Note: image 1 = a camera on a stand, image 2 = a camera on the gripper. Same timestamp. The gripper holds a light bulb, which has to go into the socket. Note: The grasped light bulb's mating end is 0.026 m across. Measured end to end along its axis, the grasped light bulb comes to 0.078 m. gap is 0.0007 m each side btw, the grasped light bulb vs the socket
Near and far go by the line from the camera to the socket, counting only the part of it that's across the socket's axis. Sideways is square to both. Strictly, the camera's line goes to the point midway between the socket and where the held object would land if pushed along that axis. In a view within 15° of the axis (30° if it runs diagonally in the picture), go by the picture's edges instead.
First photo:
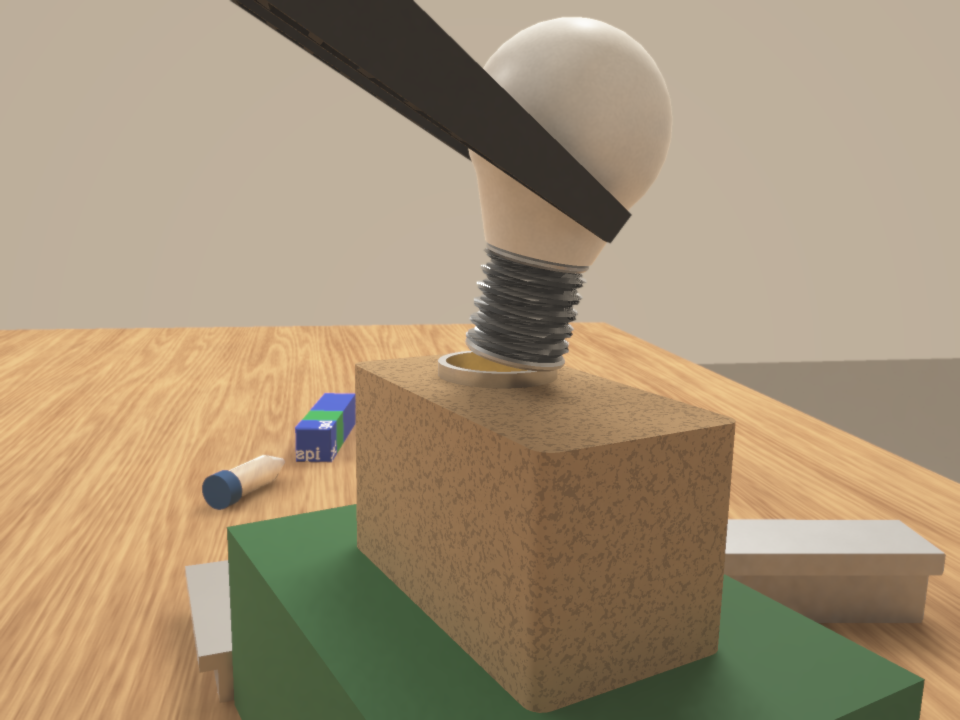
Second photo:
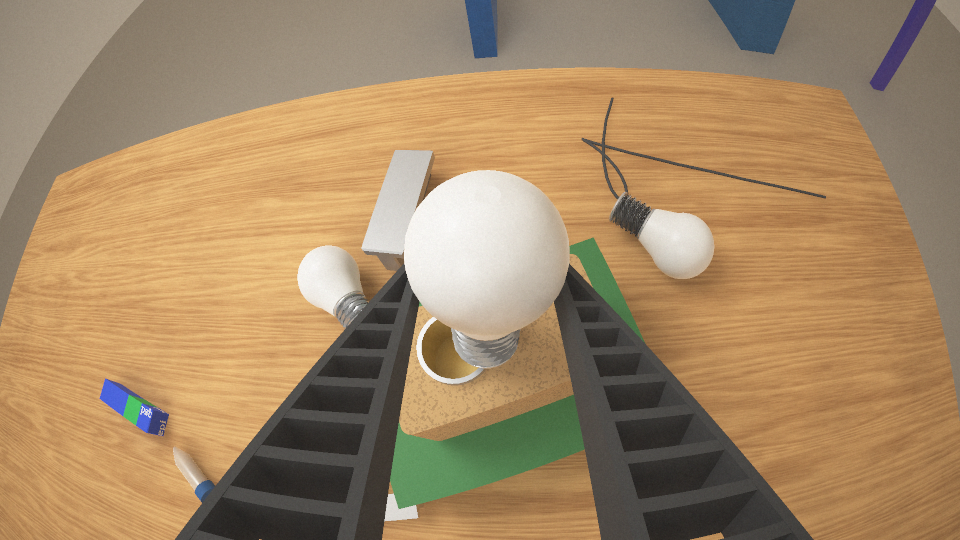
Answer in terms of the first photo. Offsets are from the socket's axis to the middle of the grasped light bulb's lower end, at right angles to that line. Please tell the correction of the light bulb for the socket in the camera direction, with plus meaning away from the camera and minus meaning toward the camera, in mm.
+12.8 mm
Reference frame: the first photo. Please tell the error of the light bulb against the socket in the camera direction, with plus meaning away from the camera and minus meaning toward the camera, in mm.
-12.8 mm
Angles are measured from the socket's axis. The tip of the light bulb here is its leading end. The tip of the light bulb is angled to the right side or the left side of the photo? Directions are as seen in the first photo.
It is angled to the left side.
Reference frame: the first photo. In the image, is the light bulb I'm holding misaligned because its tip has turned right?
No
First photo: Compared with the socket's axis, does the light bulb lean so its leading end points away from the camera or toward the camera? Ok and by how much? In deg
4° away
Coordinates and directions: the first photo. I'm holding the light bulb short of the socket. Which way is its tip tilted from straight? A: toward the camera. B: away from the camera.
B
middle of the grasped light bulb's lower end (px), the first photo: [514, 354]
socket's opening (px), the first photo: [498, 360]
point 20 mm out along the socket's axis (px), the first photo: [499, 284]
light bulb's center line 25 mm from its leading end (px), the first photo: [537, 255]
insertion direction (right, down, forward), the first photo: [-0.02, 0.98, 0.19]
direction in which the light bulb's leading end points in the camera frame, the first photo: [-0.21, 0.94, 0.26]
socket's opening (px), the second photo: [454, 345]
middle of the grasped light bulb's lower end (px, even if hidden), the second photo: [485, 339]
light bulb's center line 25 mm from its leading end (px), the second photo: [486, 307]
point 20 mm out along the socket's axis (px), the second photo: [444, 331]
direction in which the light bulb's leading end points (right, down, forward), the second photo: [-0.01, 0.58, 0.82]
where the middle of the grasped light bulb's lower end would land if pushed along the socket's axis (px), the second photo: [487, 342]
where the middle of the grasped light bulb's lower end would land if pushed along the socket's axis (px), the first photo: [513, 371]
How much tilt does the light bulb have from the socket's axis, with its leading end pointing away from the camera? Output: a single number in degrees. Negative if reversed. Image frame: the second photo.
-6
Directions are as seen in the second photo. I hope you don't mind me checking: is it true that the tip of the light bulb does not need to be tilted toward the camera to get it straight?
Yes
